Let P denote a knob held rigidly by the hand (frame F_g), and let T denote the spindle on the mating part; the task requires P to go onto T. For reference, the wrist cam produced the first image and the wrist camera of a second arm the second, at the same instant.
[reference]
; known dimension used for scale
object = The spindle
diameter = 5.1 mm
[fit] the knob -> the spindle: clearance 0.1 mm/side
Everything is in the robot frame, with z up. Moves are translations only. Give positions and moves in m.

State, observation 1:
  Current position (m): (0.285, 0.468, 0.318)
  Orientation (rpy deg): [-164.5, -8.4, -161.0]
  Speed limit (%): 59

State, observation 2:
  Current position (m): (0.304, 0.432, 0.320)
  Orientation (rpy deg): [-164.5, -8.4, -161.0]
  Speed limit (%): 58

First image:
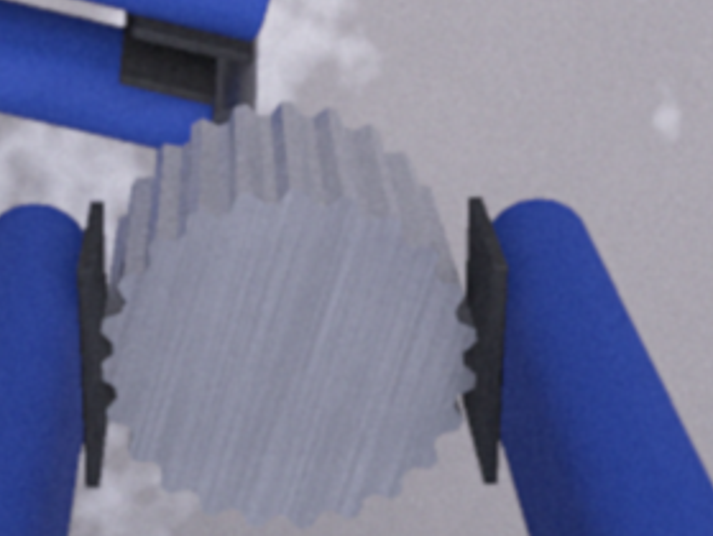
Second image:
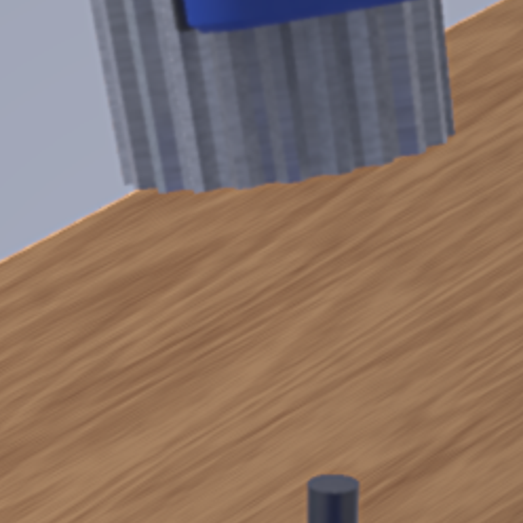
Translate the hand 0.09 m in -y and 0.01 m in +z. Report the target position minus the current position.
(0.000, -0.090, 0.010)

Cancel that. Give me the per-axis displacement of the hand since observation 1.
(0.019, -0.036, 0.002)
